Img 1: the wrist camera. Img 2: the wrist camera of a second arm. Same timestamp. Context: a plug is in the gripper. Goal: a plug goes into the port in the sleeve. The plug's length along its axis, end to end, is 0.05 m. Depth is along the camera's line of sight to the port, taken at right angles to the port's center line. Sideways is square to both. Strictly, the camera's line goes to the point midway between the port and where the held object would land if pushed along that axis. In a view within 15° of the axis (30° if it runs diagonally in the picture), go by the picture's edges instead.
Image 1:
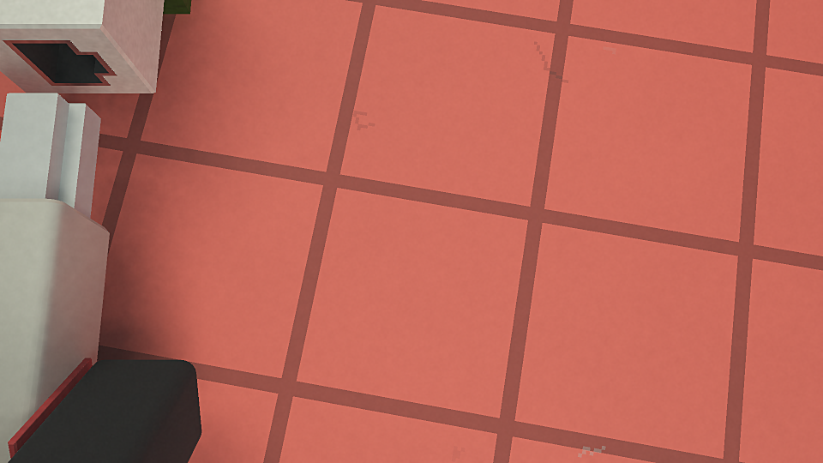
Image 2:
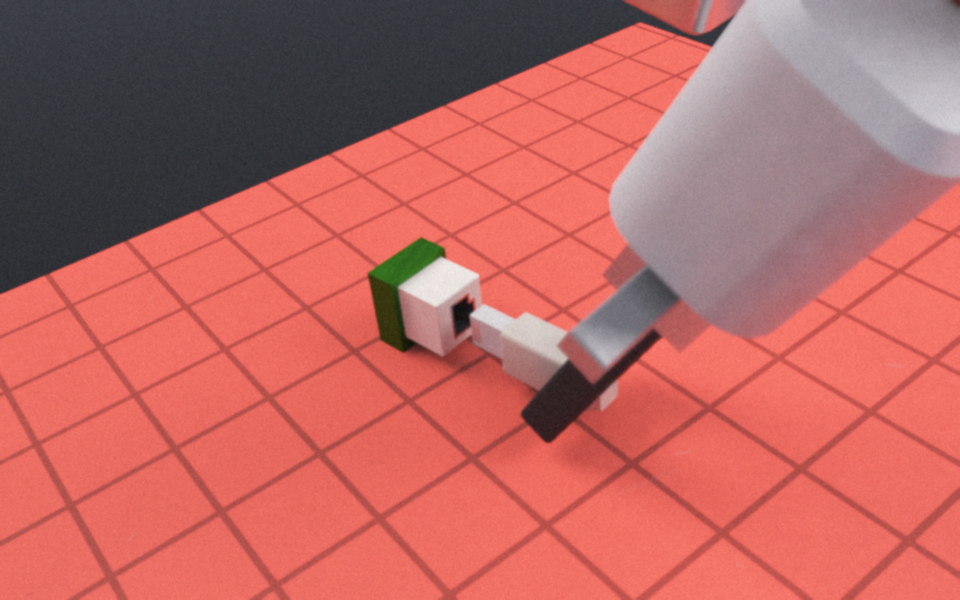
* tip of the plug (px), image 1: (53, 110)
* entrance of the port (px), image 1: (60, 64)
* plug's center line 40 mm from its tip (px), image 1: (16, 410)
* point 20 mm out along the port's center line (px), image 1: (42, 201)
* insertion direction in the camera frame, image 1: [0.00, -0.97, 0.24]
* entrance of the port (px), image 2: (461, 316)
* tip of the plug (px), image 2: (477, 323)
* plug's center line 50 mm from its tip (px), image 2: (609, 389)
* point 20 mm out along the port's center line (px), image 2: (509, 340)
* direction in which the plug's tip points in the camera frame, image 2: [-0.74, -0.36, 0.56]
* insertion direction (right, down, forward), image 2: [-0.74, -0.36, 0.56]
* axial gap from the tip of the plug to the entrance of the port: 7 mm
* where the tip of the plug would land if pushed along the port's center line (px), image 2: (461, 315)
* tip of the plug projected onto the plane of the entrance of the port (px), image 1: (59, 63)

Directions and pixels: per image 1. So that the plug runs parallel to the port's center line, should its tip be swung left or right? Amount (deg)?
0°
